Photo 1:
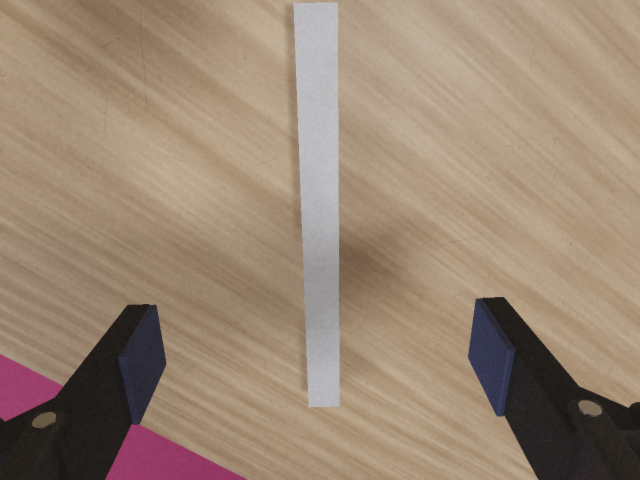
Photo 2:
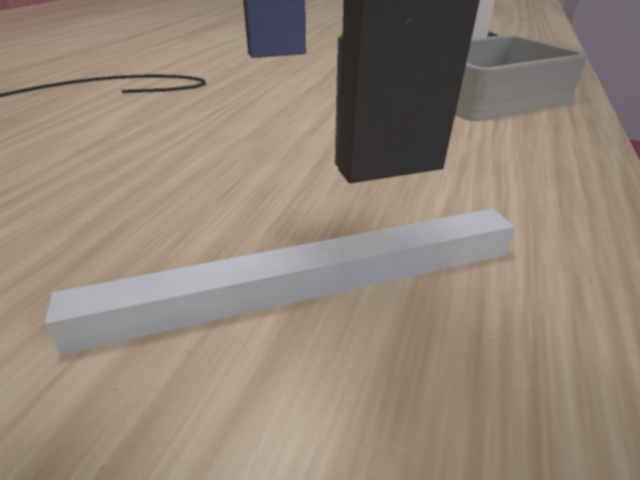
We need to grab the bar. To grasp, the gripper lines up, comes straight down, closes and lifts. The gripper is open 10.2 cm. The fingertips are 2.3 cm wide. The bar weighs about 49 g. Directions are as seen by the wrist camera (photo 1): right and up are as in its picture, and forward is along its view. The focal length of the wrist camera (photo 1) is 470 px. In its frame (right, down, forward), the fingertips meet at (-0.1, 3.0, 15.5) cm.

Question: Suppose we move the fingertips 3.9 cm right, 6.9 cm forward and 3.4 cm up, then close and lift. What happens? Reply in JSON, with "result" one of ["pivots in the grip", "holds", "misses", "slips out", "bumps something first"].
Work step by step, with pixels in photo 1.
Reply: Open fingertips: (291, 234) and (505, 230)
Their height above the table: 0.9 cm
Way in: clear.
The fingers overlap it by 0.8 cm from their tips.
Width at the pads: 1.6 cm
Once gripped, the pads press on it head-on.
Weight: about 49 g
Center of mass: (320, 233), 0.1 cm horizontally from the middle of where it's gripped
The pads can hold that.
Answer: {"result": "holds"}
